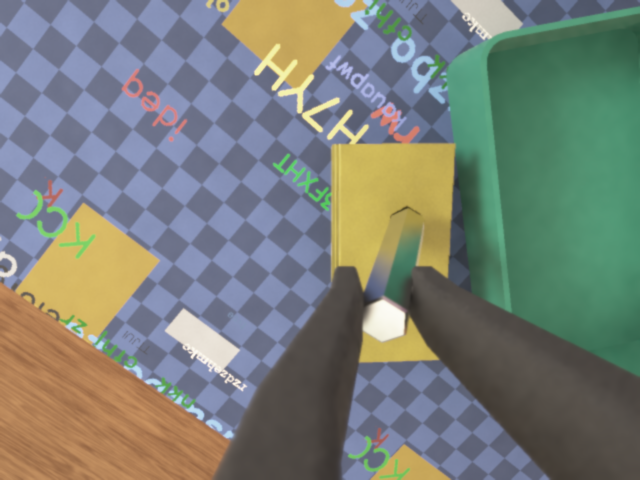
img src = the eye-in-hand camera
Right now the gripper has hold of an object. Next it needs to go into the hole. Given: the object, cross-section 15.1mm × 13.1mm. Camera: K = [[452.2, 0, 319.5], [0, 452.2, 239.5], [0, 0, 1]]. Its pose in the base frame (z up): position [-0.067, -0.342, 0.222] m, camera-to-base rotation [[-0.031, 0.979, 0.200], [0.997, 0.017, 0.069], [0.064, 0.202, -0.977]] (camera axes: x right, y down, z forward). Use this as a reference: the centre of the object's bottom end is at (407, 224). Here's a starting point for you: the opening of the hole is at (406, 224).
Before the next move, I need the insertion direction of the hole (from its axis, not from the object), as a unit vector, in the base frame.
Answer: [0.00, 0.00, -1.00]

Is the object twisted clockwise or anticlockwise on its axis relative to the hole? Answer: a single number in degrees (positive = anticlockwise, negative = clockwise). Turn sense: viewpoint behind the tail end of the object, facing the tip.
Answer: +0.4

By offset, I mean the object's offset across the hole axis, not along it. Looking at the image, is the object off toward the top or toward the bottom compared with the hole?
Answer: It's off toward the top of the image.

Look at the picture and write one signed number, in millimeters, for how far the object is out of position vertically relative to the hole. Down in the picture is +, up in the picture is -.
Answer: -1.2 mm

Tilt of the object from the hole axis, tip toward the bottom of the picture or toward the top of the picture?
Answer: Up

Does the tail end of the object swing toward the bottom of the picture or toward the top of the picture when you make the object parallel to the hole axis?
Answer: Up

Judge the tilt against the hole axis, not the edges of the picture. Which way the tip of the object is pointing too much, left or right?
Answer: It points too much to the right.

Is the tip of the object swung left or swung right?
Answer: It's swung right.

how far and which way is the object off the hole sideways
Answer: 1.4 mm left

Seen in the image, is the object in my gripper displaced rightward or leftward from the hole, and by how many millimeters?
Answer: Leftward, 1.4 mm
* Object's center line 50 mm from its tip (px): (391, 284)
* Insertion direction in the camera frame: [-0.06, -0.20, 0.98]
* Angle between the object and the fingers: 20.6 degrees
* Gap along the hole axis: 0.0072 m
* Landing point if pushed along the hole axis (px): (403, 222)
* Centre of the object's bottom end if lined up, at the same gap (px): (410, 227)
